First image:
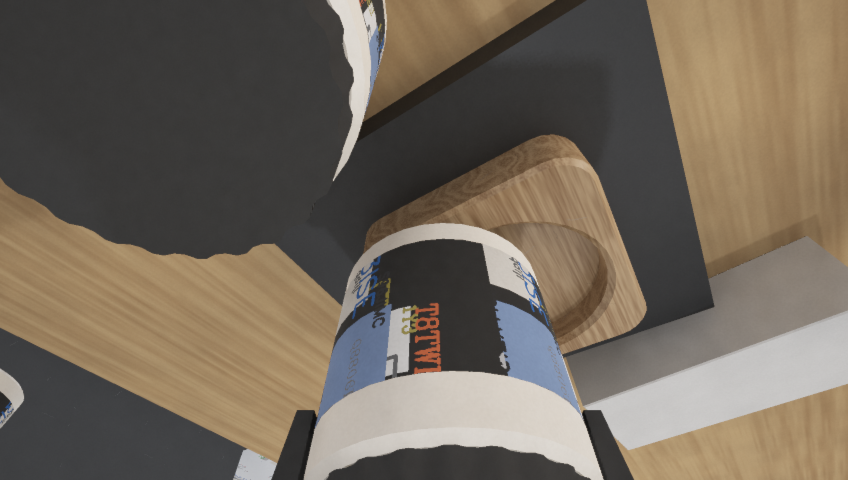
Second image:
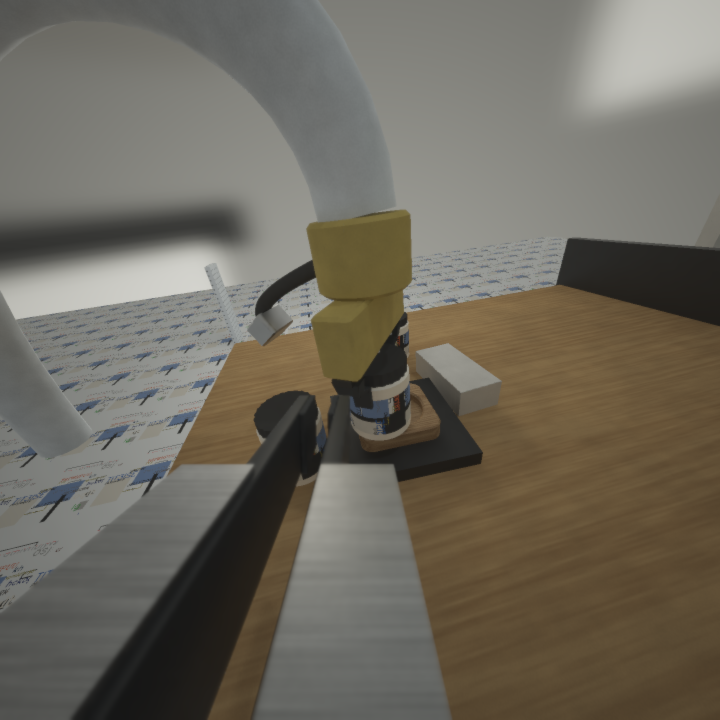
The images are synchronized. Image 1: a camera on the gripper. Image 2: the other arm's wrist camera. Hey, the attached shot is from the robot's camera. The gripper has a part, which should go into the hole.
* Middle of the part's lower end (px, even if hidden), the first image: (441, 296)
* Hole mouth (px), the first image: (517, 299)
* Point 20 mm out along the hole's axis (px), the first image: (530, 345)
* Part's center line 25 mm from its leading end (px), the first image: (444, 359)
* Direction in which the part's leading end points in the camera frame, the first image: [0.00, -0.60, 0.80]
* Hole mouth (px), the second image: (394, 406)
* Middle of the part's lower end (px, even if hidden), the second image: (380, 419)
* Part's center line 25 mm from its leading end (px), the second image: (378, 400)
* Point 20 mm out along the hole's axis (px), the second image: (393, 392)
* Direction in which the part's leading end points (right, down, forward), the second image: [0.13, 0.86, 0.50]
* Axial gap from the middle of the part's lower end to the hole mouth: 5 mm
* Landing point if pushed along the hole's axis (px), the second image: (381, 422)
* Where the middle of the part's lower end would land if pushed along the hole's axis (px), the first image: (440, 286)
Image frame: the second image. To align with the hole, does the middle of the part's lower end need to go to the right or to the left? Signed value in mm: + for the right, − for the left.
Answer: 15
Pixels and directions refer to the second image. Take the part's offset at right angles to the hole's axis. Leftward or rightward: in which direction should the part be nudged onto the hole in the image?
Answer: Rightward
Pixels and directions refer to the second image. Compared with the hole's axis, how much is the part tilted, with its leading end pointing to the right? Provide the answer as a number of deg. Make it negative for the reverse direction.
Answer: 1
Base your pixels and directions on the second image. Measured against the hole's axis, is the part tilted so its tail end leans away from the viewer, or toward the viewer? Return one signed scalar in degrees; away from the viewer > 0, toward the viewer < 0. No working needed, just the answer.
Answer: 0
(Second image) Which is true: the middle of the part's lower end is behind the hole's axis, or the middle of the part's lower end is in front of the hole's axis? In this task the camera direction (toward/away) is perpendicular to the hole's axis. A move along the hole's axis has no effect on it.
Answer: In front
